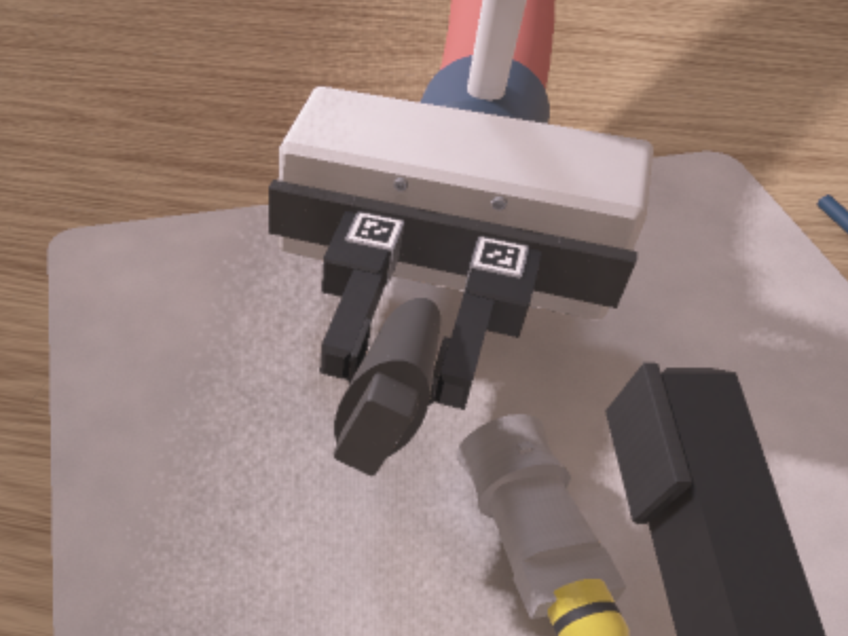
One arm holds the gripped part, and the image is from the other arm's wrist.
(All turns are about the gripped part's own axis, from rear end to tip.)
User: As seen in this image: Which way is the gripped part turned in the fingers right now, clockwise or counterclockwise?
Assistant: Clockwise

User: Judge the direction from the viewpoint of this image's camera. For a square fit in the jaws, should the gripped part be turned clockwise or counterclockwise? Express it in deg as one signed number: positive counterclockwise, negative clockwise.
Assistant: 15

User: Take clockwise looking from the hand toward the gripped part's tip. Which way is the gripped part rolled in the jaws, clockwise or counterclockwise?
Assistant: Counterclockwise
